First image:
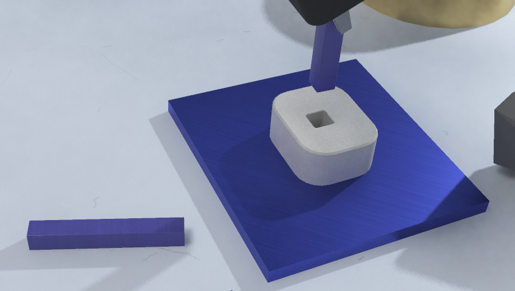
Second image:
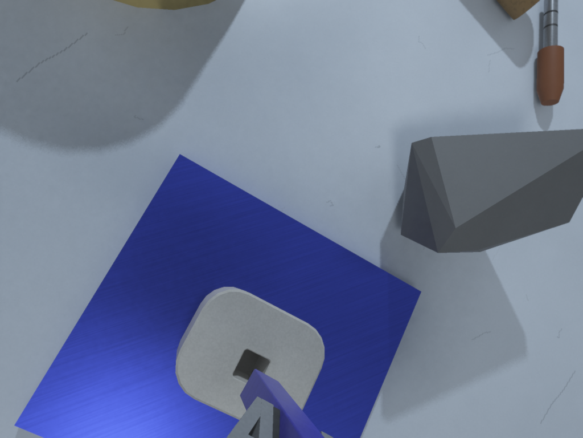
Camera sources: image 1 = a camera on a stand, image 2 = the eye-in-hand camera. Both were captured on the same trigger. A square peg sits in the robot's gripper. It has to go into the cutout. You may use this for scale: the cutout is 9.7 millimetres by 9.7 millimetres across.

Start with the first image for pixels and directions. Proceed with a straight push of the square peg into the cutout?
Not yet. Turn the square peg 2.9 deg counterclockwise, as seen from its back end. Move the square peg 1 mm right and 1 mm to the far side. Then push it straight in.
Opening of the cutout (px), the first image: [319, 118]
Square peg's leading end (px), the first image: [321, 85]
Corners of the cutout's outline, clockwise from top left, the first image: [304, 114], [324, 110], [334, 122], [315, 127]
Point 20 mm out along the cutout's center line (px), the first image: [325, 81]
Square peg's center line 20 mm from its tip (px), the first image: [327, 45]
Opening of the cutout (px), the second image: [251, 368]
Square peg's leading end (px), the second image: [259, 389]
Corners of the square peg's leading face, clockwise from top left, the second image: [254, 368], [279, 382], [264, 410], [239, 396]
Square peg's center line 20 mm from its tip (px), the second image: [274, 413]
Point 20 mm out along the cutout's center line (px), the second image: [263, 385]
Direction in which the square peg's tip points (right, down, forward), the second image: [-0.25, 0.11, 0.96]
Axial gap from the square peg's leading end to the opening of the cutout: 19 mm
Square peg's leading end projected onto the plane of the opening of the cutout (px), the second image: [249, 372]
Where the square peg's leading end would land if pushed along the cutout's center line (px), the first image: [316, 119]
